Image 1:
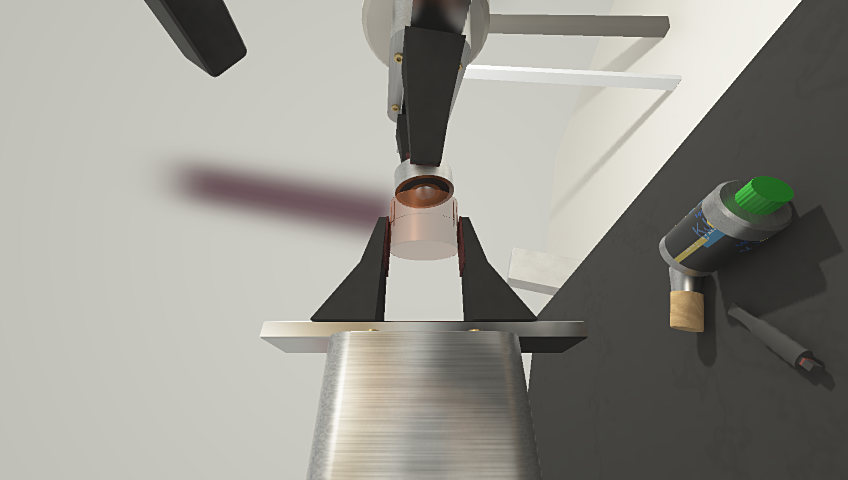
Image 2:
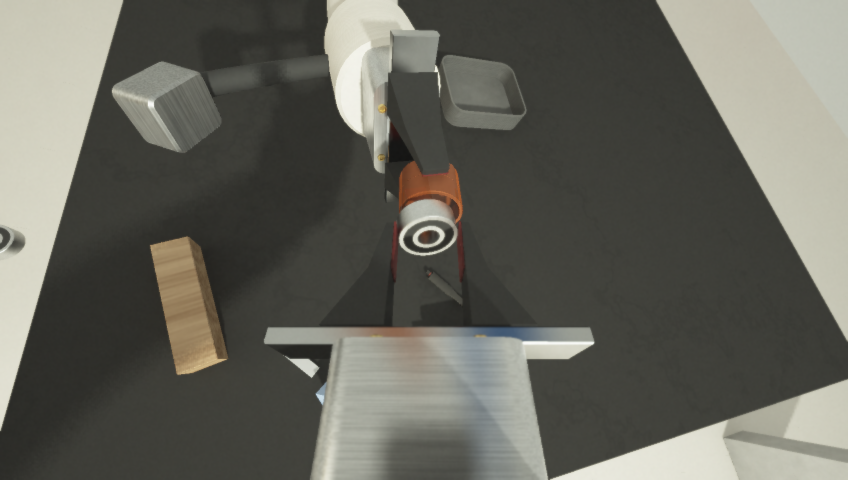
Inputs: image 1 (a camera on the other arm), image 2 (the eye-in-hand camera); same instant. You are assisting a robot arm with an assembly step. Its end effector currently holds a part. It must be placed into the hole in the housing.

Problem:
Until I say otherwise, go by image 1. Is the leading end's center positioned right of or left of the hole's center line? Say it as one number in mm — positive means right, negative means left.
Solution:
0.3
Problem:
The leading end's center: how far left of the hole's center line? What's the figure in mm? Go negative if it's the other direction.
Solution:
-0.3
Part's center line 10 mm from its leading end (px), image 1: [423, 176]
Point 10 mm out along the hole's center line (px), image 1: [423, 185]
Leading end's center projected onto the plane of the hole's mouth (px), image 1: [424, 201]
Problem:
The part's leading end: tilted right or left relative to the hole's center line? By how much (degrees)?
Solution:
Right, 4 deg
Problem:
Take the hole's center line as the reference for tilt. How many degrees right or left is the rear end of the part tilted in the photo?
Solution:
4° left.
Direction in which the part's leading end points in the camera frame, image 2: [-0.15, -0.77, 0.62]
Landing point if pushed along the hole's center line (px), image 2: [424, 214]
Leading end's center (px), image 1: [424, 193]
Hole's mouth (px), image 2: [430, 213]
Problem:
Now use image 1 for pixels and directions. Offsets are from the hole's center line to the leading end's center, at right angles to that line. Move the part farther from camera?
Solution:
Yes
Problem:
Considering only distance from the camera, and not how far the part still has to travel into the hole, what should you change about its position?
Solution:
Move it farther from the camera
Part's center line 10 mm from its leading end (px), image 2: [428, 236]
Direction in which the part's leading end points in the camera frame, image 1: [0.08, 0.91, -0.42]
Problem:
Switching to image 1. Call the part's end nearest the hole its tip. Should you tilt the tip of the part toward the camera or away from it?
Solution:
away
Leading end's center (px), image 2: [425, 220]
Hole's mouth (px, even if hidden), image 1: [423, 204]
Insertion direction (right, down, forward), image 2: [-0.04, -0.82, 0.58]
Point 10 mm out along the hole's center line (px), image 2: [431, 229]
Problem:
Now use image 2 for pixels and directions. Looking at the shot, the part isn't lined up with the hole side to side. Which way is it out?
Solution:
Left
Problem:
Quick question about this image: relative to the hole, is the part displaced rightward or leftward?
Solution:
It's displaced leftward.
